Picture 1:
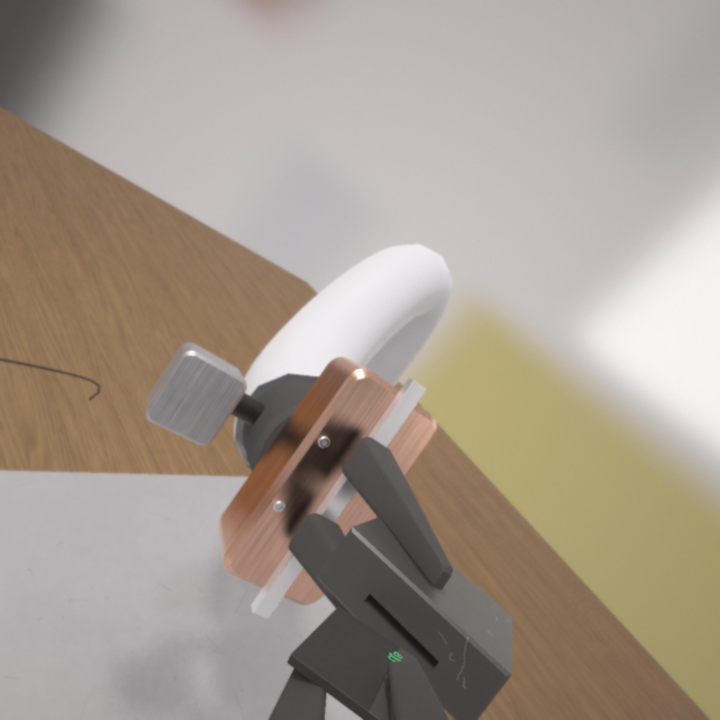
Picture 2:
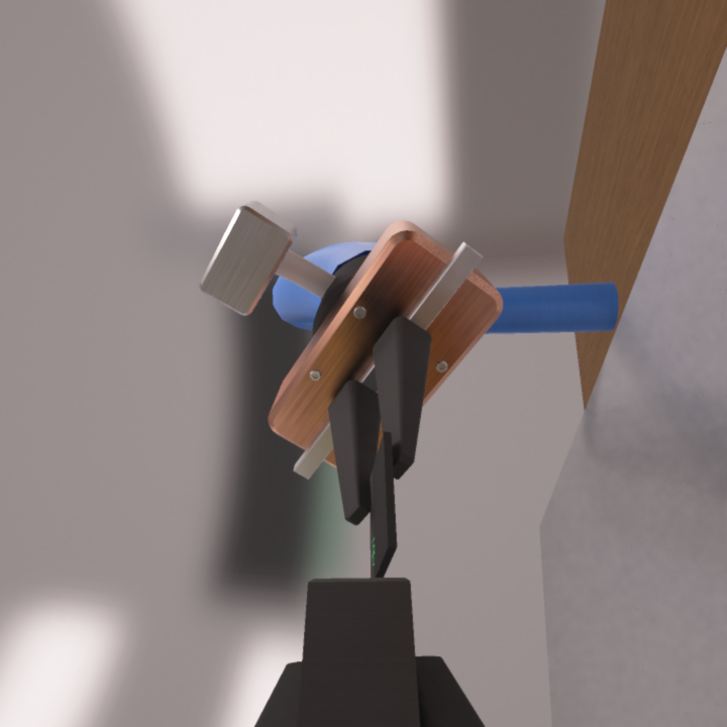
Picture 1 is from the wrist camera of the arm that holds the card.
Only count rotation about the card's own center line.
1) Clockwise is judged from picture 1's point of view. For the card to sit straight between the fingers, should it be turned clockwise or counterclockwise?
Counterclockwise
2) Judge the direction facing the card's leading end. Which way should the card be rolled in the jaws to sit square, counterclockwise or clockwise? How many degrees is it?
27° clockwise
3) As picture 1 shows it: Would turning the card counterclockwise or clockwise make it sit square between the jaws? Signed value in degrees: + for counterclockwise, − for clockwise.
27
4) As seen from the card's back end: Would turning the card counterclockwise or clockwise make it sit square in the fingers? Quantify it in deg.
27° counterclockwise
